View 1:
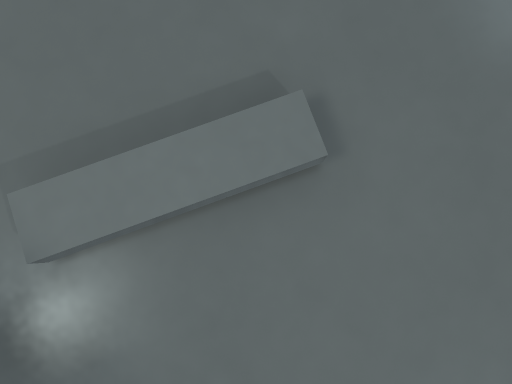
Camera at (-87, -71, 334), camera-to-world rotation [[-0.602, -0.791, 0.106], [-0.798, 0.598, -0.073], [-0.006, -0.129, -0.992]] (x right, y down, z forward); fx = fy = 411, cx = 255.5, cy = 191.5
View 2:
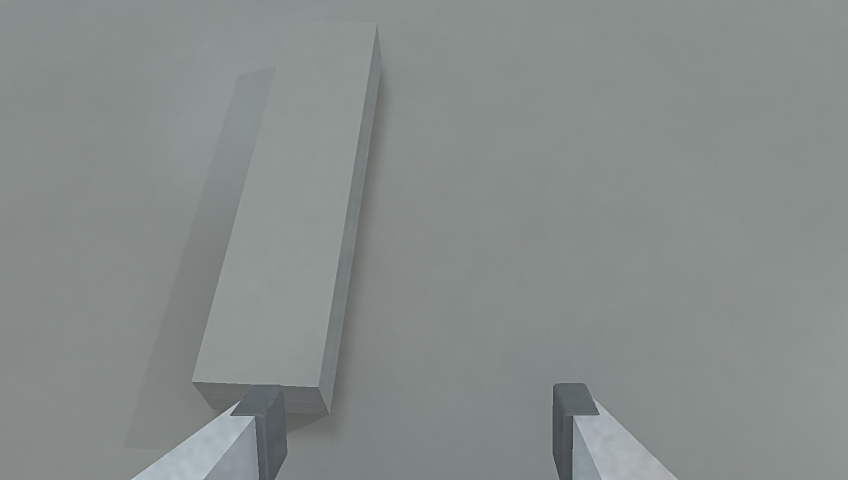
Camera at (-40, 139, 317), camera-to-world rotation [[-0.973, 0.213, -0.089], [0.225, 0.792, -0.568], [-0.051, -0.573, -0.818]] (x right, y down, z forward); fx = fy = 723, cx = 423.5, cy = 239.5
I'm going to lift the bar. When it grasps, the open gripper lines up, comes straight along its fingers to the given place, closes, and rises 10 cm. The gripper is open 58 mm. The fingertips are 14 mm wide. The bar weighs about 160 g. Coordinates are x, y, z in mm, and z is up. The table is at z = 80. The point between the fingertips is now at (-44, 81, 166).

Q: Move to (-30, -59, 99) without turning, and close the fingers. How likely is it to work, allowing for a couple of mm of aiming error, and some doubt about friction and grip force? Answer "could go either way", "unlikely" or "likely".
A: likely

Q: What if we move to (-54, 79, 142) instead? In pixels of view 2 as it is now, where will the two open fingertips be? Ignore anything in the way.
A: (344, 439) and (579, 438)

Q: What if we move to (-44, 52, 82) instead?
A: (327, 432) and (500, 432)

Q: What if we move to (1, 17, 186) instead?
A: (52, 189) and (289, 185)

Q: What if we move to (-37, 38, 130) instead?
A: (270, 337) and (468, 336)

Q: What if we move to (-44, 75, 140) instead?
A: (304, 437) and (534, 437)

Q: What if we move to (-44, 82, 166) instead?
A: (286, 424) and (553, 424)

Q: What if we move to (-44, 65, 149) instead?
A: (294, 389) and (526, 388)
